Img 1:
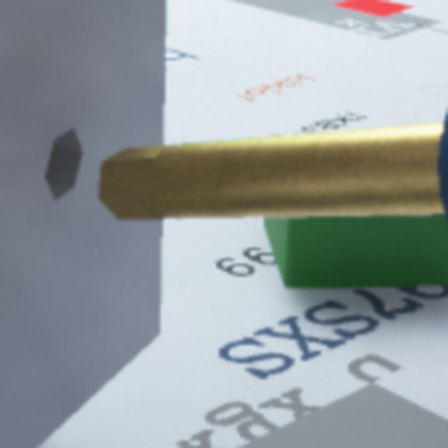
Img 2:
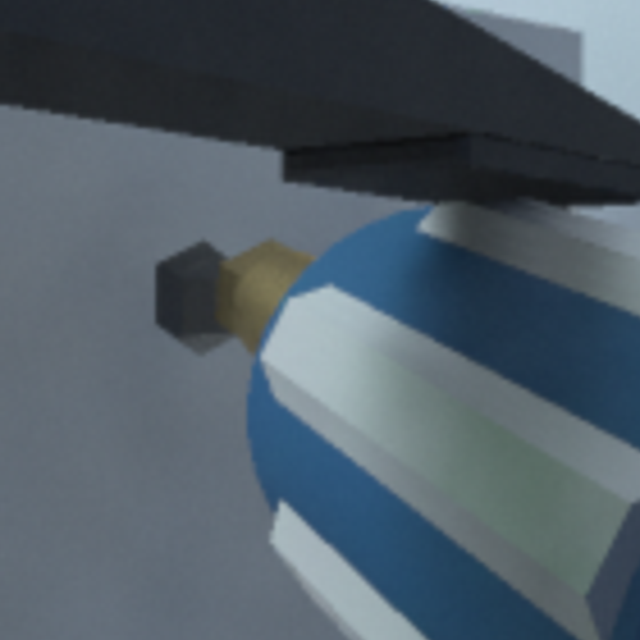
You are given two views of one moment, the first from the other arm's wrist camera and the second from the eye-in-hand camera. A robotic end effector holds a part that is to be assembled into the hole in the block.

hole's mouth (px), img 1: [64, 164]
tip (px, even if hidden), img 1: [118, 184]
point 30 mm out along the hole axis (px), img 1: [274, 204]
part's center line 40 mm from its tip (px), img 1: [384, 171]
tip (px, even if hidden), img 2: [265, 294]
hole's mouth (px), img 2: [202, 298]
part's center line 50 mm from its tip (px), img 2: [427, 394]
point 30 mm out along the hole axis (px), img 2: [392, 278]
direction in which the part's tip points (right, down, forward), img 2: [-0.40, -0.20, 0.90]
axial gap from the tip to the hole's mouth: 8 mm
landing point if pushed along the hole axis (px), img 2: [216, 299]
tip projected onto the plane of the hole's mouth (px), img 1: [64, 173]
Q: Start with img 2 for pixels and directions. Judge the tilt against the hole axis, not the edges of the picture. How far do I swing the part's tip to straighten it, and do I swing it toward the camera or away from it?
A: 19°, toward the camera
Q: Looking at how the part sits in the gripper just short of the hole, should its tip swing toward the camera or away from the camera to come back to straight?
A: Its tip should swing 19° toward the camera.
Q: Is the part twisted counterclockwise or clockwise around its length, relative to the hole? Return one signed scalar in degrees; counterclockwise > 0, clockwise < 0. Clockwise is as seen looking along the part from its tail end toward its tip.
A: 2
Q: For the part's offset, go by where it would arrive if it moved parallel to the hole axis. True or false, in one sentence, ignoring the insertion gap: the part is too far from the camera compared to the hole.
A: True, it is too far from the camera.
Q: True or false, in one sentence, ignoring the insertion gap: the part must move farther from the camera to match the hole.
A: False, it must not move farther from the camera.
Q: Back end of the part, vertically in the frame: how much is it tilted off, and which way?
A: 9°, down
